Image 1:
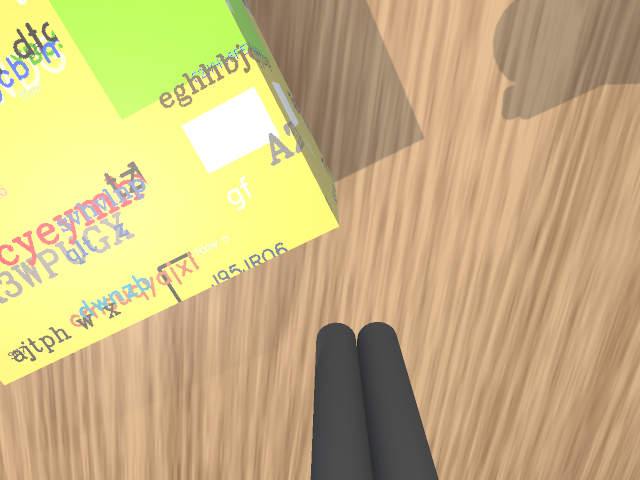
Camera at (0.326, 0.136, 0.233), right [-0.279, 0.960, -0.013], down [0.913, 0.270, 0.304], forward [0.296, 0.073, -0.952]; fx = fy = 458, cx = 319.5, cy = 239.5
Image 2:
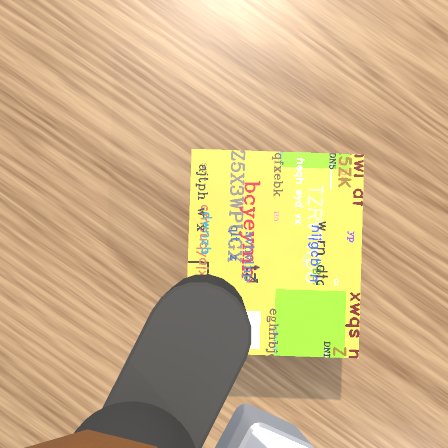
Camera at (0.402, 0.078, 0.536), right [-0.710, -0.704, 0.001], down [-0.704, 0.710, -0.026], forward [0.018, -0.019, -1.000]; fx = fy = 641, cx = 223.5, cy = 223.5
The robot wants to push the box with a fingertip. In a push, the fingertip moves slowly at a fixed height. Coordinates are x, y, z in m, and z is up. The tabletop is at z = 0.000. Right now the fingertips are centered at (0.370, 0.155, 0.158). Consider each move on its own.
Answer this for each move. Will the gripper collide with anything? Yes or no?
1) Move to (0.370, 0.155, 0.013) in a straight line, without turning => Yes
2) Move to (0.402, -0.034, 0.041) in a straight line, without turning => Yes
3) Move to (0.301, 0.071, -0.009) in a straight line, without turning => Yes
